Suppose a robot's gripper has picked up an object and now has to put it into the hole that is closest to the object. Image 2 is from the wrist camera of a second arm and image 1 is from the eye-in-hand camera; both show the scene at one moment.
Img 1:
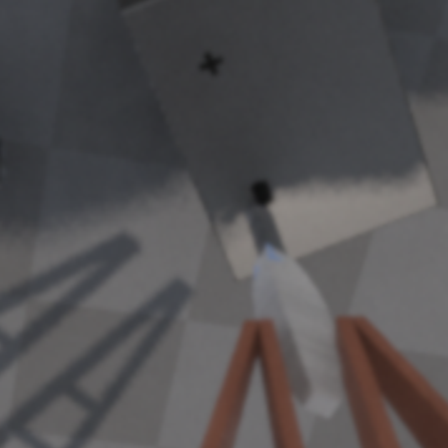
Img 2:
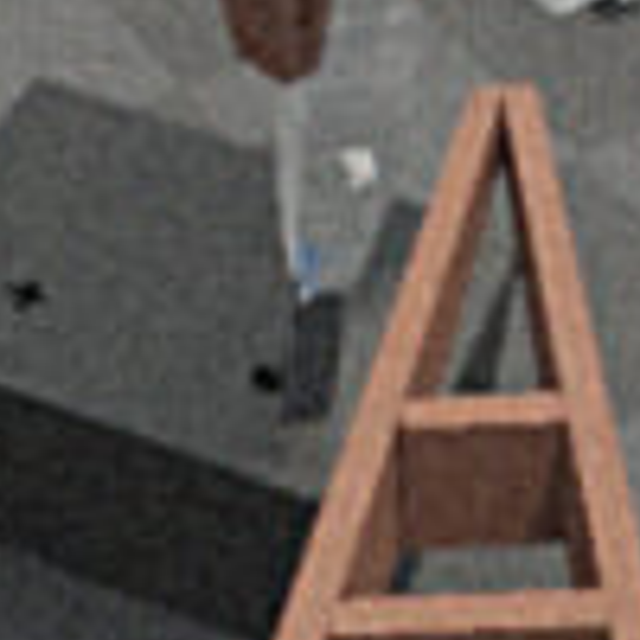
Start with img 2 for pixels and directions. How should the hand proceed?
Turn the object 40° clockwise, as seen from its tail end. Shift the object 2 mm left and 2 mm away from the camera. Then push it straight in.
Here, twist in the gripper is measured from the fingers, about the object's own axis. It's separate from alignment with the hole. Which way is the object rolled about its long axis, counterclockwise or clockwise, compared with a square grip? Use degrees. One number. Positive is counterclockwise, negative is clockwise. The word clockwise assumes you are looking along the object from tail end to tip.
-29
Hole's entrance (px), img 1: (262, 193)
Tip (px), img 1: (259, 214)
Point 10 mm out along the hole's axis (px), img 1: (272, 222)
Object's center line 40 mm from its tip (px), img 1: (307, 360)
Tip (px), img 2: (305, 408)
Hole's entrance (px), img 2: (276, 382)
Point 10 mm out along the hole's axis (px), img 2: (286, 292)
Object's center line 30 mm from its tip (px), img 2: (342, 114)
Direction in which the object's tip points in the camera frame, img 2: [-0.09, 0.78, 0.63]
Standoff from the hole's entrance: 0 mm
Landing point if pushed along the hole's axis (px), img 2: (305, 410)
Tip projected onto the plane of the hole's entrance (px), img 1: (258, 214)
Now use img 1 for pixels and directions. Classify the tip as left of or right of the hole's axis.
Left
